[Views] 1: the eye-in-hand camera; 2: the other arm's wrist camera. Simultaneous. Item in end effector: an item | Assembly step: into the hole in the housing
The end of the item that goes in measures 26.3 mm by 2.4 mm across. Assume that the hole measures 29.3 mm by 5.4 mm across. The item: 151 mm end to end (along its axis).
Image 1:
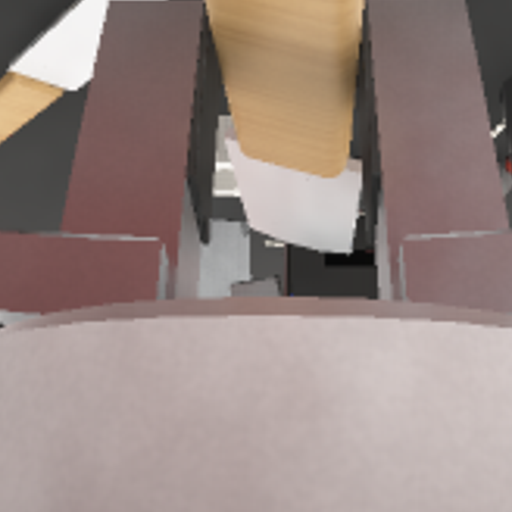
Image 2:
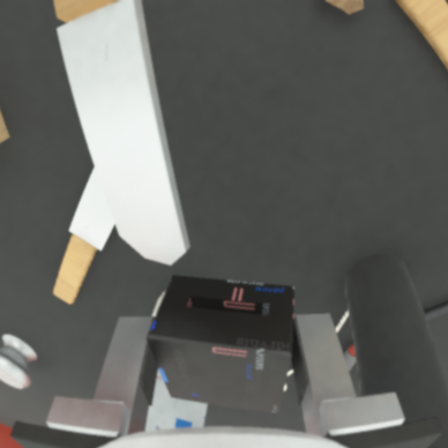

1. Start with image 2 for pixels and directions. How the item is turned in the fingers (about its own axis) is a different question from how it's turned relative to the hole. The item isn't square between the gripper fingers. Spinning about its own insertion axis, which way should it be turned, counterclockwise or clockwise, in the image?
counterclockwise
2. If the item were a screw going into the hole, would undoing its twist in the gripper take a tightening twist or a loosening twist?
It would take a loosening twist of 16.4 degrees.
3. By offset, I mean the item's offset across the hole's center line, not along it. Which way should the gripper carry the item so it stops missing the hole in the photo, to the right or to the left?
It should carry it to the right.
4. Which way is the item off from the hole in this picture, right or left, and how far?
Left, 20.9 mm
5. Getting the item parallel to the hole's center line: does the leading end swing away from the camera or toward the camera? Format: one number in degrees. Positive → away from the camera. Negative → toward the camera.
-1.0
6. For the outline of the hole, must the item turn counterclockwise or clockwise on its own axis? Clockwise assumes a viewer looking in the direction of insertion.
counterclockwise
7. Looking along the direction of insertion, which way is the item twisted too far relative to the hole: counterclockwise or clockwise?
clockwise
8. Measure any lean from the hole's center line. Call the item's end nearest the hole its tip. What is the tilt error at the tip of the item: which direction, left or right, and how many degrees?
Right, 4.0°
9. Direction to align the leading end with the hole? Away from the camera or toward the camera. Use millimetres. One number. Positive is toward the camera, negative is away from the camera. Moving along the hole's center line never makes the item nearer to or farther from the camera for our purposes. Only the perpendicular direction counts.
6.8
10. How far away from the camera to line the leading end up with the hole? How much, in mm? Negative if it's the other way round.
-6.8
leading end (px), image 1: (301, 243)
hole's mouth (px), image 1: (375, 257)
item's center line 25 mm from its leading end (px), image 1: (299, 219)
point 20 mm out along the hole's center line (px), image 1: (384, 238)
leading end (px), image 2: (158, 260)
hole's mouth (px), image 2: (228, 305)
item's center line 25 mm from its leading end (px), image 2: (137, 192)
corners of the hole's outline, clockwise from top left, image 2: (190, 295), (270, 304), (269, 315), (186, 306)
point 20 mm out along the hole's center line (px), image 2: (226, 261)
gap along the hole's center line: 19.1 mm
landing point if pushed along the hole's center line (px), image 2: (168, 300)
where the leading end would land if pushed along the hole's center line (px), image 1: (298, 261)
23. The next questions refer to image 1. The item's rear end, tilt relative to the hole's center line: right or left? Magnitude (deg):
2.5 deg left
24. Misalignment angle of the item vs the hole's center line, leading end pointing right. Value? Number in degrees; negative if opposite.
2.5
